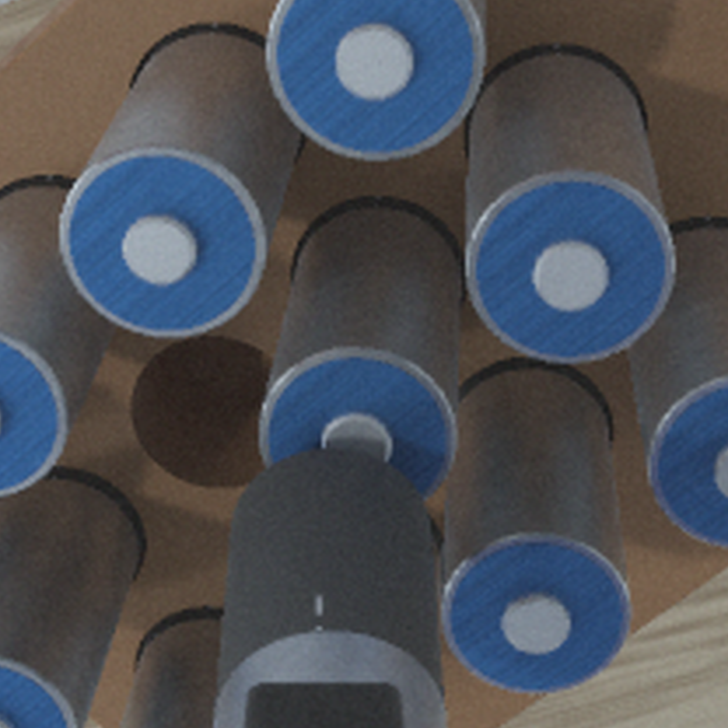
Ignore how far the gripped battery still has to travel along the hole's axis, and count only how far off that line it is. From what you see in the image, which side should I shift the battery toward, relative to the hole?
The left
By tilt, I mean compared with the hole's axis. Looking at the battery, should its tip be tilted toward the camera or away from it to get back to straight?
away
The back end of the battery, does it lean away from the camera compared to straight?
Yes
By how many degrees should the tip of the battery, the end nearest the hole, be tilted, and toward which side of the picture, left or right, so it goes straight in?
5° to the right
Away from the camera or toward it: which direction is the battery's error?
Toward the camera.
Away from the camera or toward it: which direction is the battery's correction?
Away from the camera.
